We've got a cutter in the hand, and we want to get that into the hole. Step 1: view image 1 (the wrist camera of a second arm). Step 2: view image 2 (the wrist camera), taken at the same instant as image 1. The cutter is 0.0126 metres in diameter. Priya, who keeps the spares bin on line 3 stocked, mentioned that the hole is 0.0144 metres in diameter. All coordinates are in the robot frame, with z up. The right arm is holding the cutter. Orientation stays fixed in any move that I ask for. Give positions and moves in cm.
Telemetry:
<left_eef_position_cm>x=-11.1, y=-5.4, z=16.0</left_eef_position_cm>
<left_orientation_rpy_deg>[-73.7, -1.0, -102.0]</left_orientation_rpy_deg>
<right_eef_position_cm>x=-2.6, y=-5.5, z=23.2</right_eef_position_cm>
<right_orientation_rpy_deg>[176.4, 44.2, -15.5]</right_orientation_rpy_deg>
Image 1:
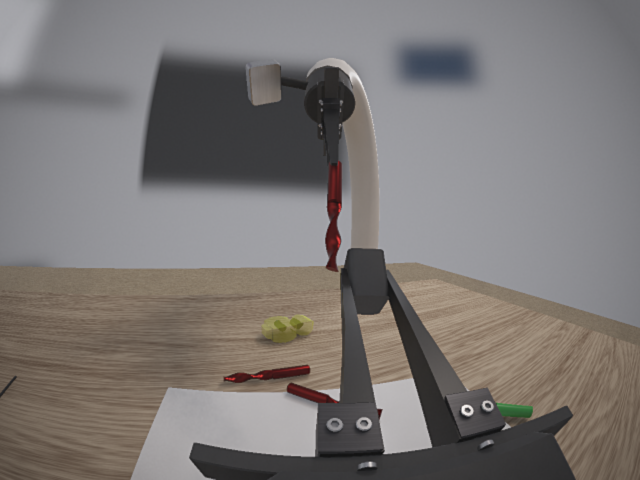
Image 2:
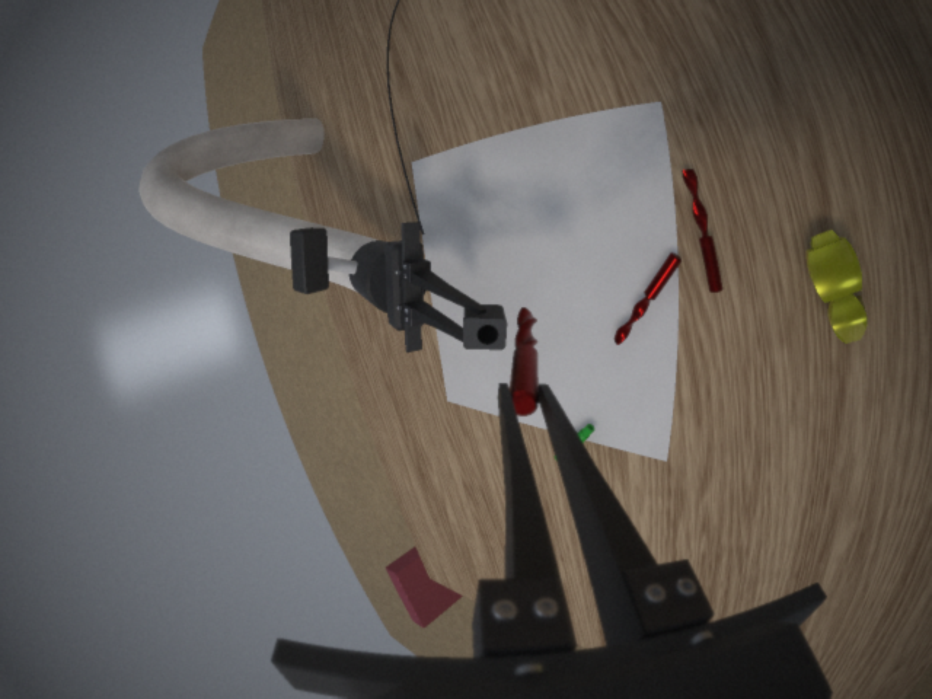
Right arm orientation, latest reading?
[176.4, 44.2, -15.5]

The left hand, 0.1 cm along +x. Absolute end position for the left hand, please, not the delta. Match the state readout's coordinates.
x=-11.0, y=-5.4, z=16.0
